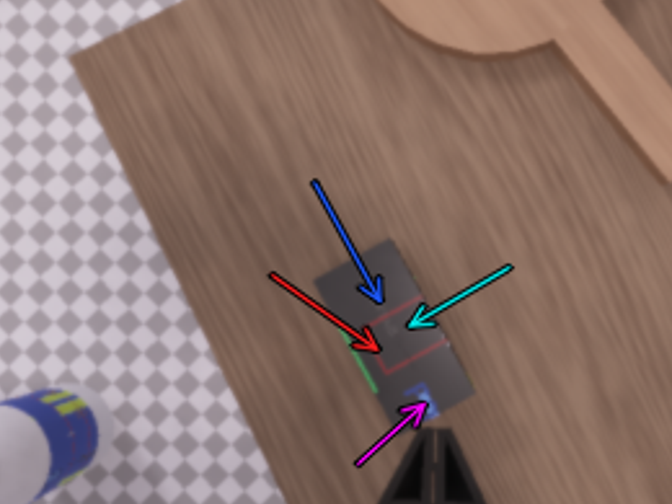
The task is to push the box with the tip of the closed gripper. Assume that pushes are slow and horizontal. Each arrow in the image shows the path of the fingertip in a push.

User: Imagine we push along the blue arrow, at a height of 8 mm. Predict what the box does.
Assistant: It slides along with almost no turn.
